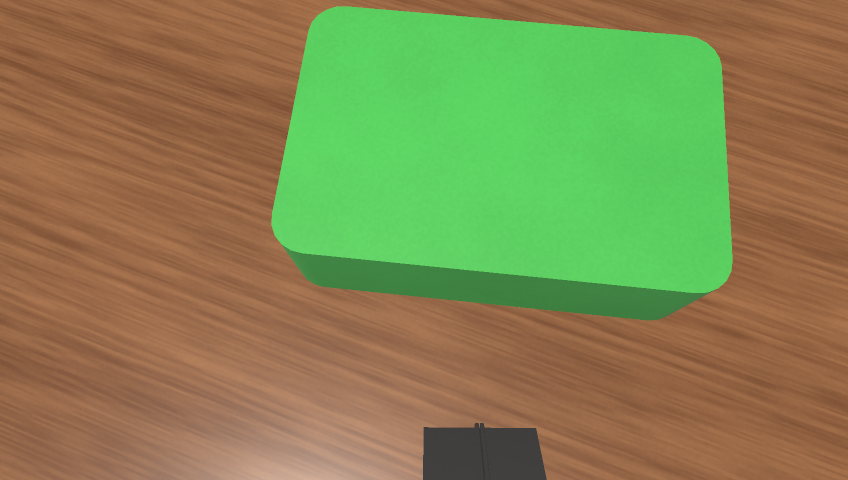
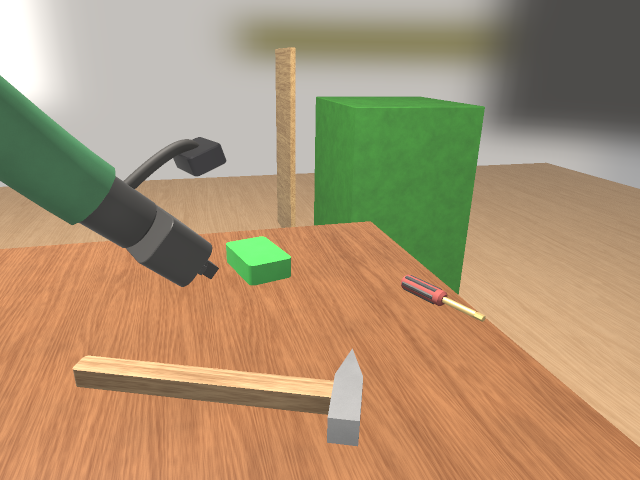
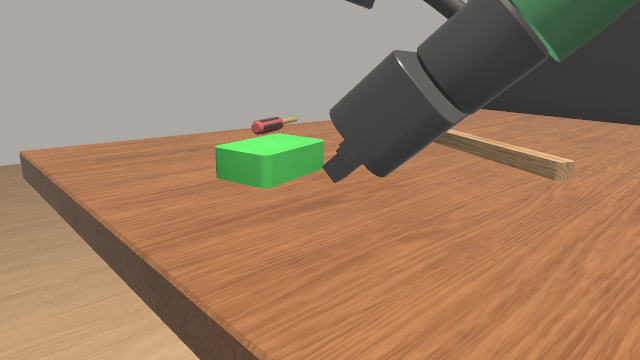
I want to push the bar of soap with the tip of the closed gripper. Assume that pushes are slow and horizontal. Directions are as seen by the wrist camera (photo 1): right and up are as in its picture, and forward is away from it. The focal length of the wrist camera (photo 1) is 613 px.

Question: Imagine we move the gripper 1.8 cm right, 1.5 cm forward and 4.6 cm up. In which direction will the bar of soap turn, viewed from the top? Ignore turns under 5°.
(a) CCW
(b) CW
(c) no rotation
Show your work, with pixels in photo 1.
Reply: The push goes from [477, 454] to [552, 222].
In photo 1, it goes mostly up.
The center of mass is at [498, 165]. Projected to the push's height, it's at [497, 172].
The push's line passes right of the center of mass.
Pushing up, right of the center of mass, turns it counterclockwise.
Answer: a

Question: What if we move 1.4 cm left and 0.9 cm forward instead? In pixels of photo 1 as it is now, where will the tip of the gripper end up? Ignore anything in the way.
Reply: [407, 439]
